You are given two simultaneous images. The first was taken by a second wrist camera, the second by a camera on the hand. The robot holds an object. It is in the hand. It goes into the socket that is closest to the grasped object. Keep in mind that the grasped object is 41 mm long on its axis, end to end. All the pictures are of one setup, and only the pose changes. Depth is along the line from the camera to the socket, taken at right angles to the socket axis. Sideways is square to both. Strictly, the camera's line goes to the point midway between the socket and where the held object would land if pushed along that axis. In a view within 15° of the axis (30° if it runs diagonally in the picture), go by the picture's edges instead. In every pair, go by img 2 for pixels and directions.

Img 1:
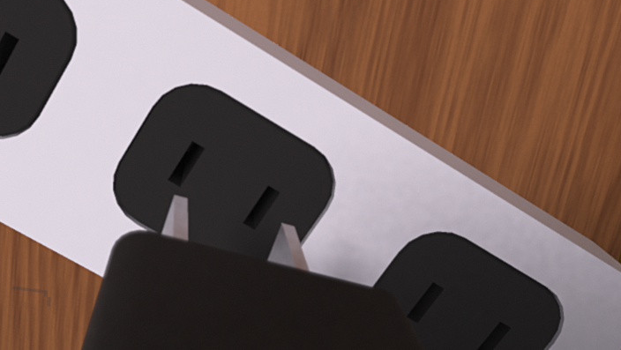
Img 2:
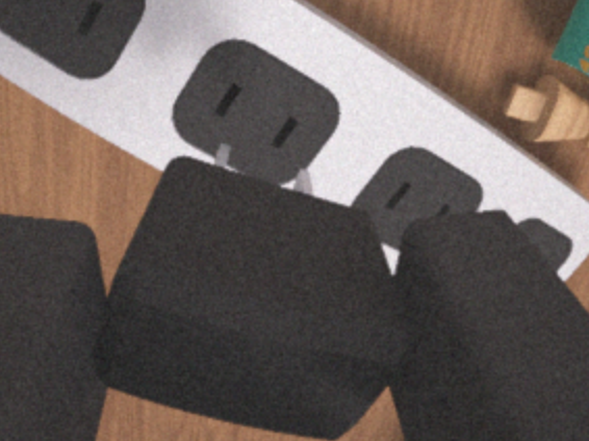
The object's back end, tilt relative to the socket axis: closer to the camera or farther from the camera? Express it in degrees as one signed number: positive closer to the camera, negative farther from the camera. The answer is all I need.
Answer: +4

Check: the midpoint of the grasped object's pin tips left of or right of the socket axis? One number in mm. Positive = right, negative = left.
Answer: -0.7

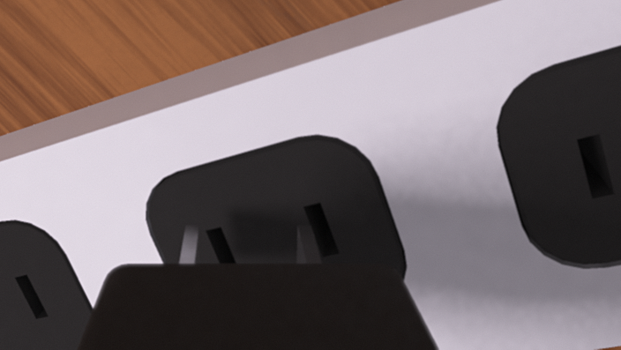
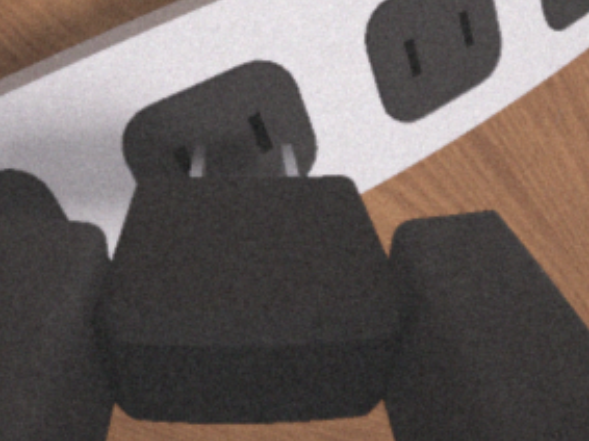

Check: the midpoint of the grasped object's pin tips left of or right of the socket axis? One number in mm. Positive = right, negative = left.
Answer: +1.5
